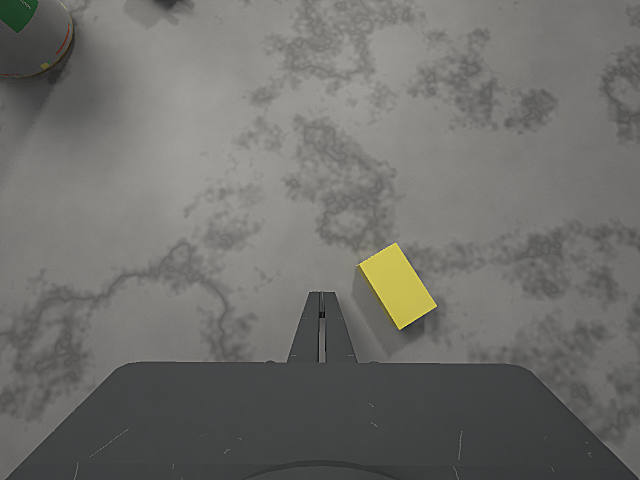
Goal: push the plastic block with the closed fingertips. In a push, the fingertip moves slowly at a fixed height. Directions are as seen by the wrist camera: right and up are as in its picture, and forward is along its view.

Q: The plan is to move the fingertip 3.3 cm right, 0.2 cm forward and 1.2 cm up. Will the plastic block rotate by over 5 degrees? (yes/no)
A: yes

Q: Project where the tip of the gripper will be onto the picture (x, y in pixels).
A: [373, 275]

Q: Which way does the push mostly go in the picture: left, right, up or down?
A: right

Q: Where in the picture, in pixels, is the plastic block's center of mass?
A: [393, 284]

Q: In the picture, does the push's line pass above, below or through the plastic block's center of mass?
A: Above it

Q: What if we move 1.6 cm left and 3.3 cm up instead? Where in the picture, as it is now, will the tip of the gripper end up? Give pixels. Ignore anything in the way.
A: [296, 242]
